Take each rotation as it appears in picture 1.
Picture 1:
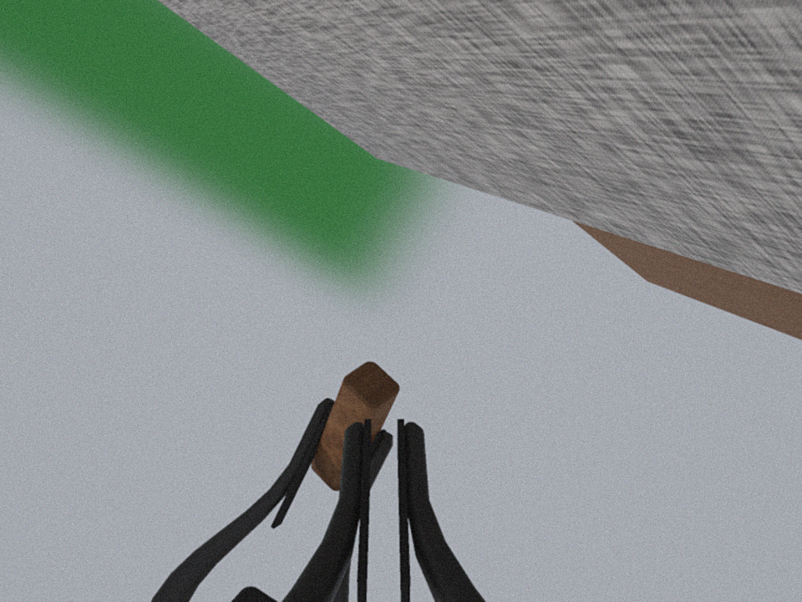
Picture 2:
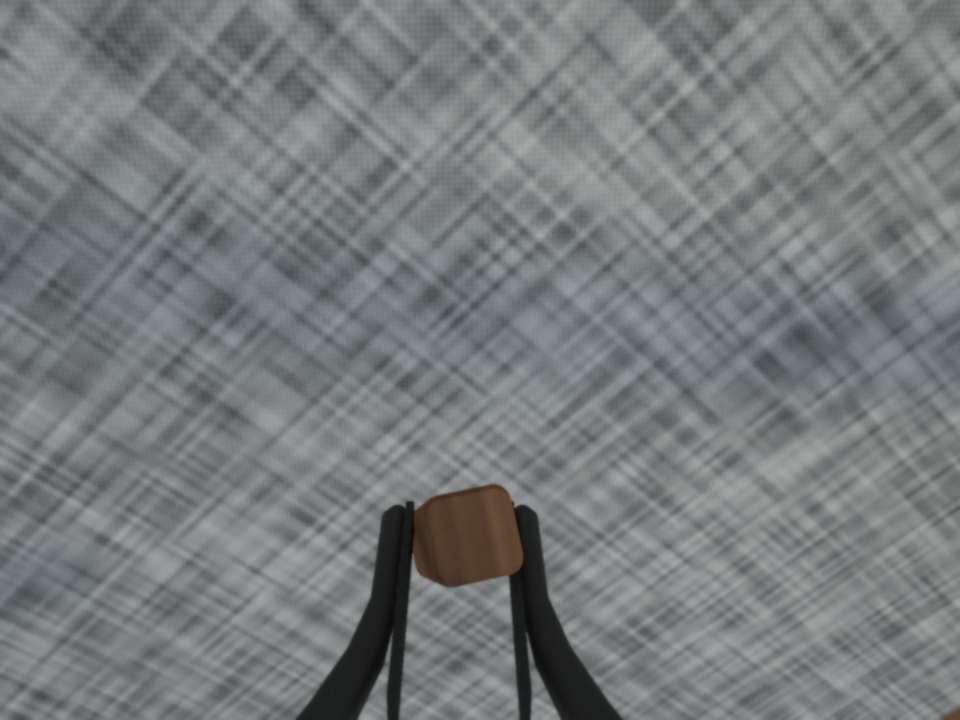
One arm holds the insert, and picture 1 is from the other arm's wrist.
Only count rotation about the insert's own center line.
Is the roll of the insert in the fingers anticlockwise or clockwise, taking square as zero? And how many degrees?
Clockwise, 12 degrees
